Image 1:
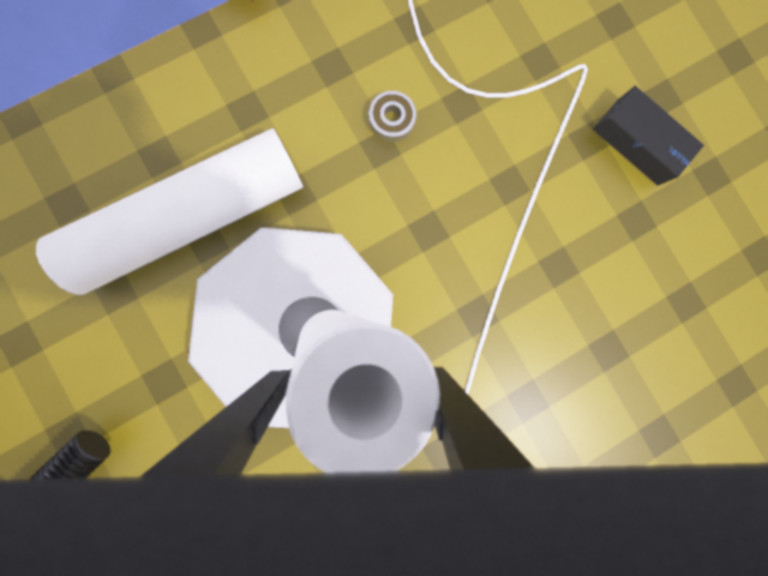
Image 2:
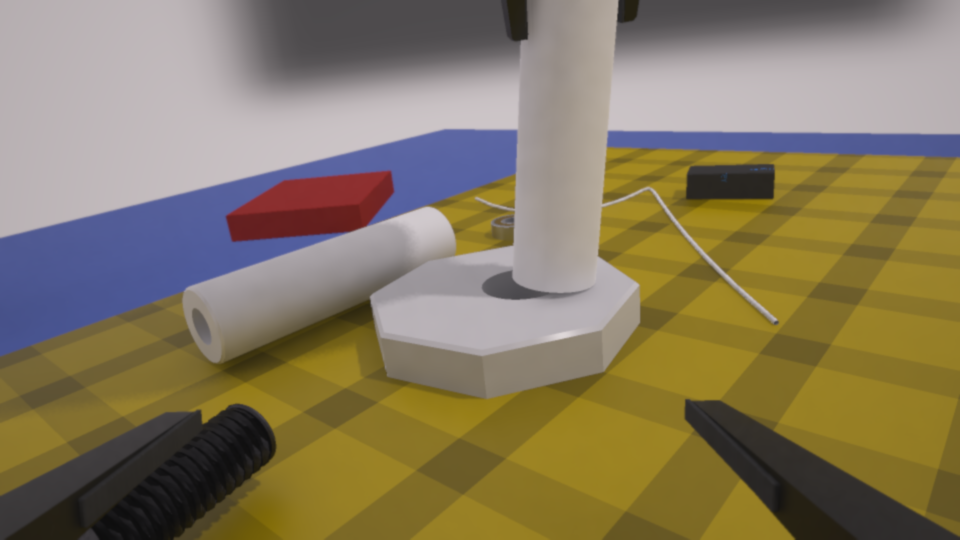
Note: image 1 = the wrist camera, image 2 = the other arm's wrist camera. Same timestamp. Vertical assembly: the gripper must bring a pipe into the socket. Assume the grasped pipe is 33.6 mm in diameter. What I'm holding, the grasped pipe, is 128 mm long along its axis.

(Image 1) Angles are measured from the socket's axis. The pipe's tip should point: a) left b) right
b
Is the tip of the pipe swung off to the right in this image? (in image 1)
No.
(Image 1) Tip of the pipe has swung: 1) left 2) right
1
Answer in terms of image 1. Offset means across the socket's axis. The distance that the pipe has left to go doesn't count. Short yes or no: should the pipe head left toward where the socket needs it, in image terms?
Yes
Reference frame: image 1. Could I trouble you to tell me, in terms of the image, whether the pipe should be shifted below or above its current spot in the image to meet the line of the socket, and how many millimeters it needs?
Above, 7 mm
